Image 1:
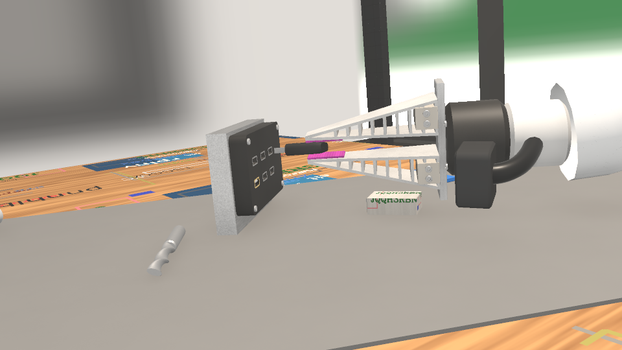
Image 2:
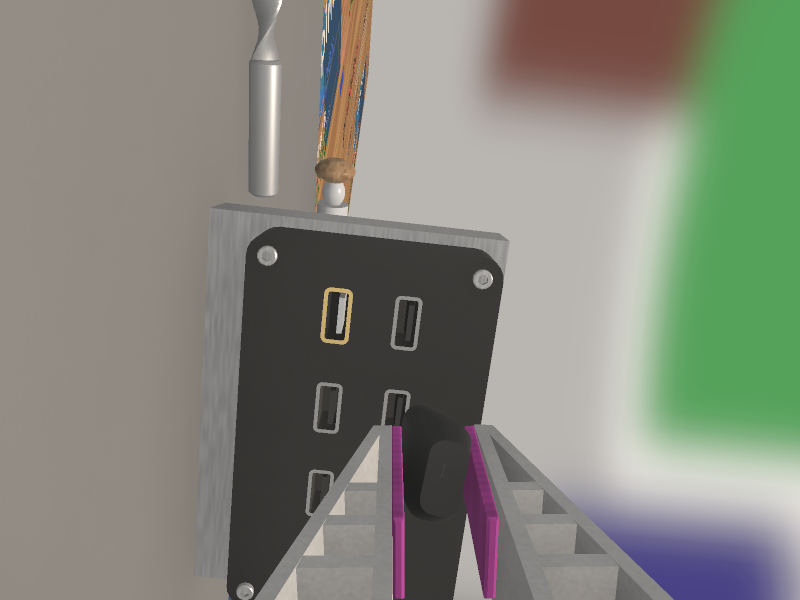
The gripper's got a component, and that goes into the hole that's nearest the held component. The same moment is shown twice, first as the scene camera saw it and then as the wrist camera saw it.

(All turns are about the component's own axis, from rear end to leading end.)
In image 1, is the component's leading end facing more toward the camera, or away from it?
Away

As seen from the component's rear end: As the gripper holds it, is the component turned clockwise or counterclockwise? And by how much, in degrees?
Clockwise, 13°

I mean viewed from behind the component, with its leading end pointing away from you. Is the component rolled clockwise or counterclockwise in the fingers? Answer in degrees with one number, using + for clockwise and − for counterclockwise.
+13

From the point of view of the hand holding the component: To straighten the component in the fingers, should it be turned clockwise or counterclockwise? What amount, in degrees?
Counterclockwise, 13°

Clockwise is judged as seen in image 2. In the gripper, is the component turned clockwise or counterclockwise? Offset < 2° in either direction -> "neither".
Clockwise
